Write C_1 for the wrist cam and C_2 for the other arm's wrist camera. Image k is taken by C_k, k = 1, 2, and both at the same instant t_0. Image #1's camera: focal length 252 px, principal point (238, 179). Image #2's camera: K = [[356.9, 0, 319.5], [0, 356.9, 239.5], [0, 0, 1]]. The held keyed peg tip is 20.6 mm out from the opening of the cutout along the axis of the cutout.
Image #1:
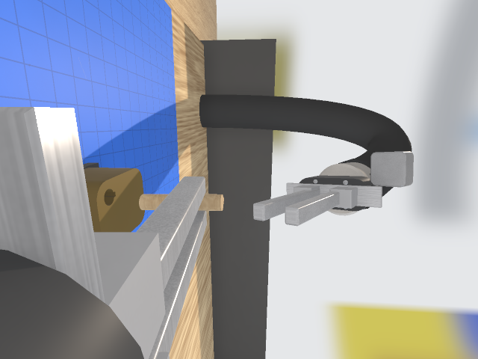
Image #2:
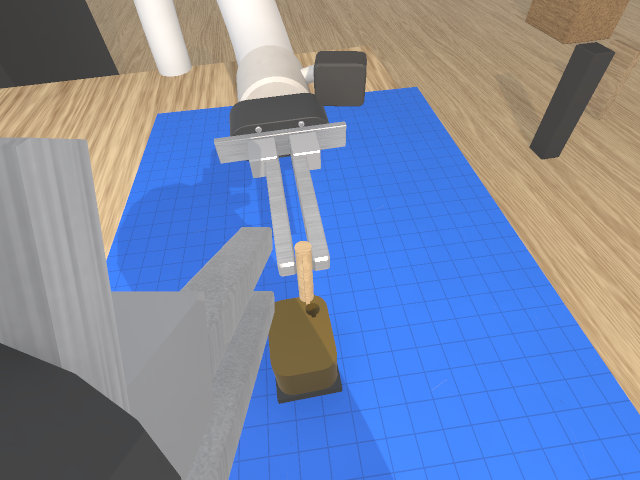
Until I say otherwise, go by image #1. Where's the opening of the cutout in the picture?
(109, 197)

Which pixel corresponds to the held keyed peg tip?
(143, 202)

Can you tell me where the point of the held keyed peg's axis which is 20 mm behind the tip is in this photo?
(174, 202)

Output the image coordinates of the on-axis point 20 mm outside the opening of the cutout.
(140, 198)

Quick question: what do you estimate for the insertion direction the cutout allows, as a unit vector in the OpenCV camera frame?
[-1.00, -0.02, 0.08]

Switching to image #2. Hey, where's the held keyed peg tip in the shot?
(306, 296)

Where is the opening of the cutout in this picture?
(312, 309)

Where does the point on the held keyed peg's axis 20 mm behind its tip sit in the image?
(305, 278)

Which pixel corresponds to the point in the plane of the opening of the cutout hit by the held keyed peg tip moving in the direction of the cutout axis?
(308, 311)

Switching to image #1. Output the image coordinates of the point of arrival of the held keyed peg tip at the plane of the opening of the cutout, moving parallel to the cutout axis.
(111, 201)

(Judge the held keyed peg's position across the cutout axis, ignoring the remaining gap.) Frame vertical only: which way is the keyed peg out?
Toward the bottom

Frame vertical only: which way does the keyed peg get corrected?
Toward the top

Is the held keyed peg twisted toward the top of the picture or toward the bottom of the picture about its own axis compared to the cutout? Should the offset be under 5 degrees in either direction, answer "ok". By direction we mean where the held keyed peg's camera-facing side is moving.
ok

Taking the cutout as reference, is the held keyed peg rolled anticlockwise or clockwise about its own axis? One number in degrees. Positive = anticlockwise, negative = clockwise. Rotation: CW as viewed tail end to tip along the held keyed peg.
0

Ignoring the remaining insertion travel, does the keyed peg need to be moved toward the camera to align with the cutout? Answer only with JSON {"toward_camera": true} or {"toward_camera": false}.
{"toward_camera": true}

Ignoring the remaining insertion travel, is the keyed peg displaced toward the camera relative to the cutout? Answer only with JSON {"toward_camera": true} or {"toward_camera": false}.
{"toward_camera": false}

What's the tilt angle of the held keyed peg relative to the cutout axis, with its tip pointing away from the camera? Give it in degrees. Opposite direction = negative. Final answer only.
2

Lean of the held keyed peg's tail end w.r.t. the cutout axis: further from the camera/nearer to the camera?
Nearer

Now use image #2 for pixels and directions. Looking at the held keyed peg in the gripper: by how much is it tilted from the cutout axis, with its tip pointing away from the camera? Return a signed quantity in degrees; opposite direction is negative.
-2

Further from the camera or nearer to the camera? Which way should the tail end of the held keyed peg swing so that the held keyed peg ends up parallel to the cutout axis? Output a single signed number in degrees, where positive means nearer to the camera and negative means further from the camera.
2
